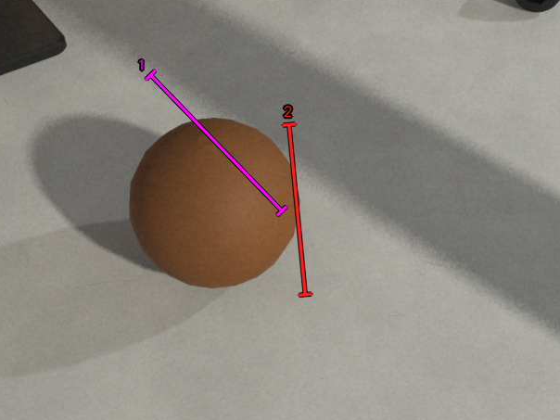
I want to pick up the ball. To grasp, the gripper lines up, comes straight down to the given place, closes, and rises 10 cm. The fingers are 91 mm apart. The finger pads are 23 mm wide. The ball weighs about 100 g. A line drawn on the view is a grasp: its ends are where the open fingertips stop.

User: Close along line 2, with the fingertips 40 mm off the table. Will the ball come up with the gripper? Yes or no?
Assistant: No
